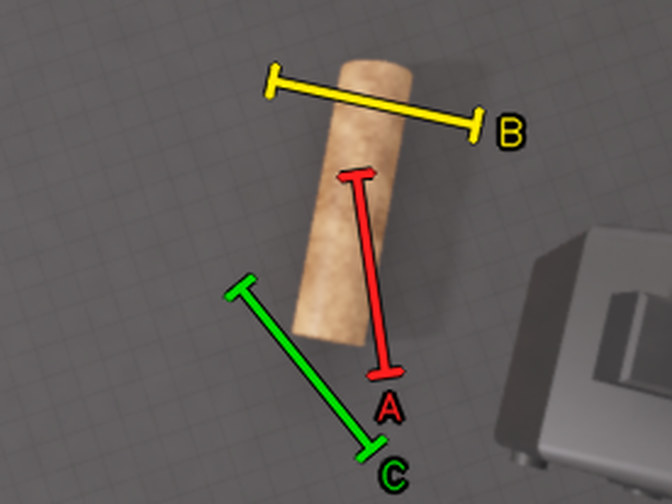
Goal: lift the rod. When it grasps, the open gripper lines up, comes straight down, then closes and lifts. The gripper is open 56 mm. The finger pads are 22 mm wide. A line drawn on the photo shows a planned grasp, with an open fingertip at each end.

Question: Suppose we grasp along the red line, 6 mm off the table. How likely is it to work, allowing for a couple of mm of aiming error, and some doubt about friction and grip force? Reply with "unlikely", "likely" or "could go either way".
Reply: unlikely
